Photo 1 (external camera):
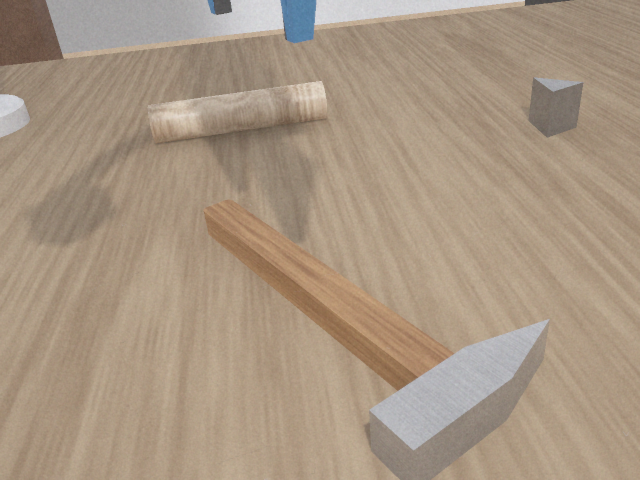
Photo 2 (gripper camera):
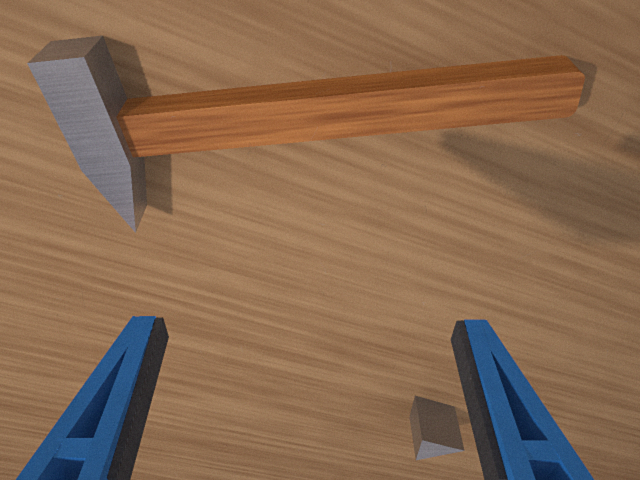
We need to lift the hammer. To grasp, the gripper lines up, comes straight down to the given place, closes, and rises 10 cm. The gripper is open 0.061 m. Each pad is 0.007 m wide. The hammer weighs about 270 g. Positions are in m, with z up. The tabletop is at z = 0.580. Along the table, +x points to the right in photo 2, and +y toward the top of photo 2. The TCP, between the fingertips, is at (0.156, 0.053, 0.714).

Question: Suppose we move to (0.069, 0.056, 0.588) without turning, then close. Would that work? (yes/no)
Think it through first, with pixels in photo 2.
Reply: Open fingertips: (16, 69) and (172, 72)
Their height above the table: 0.008 m
Way in: clear.
The fingers overlap it by 0.013 m from their tips.
Width at the pads: 0.021 m
Once gripped, the pads press on it head-on.
Weight: about 270 g
Center of mass: (132, 125), 0.028 m horizontally from the middle of where it's gripped
The pads can hold that.
Answer: yes
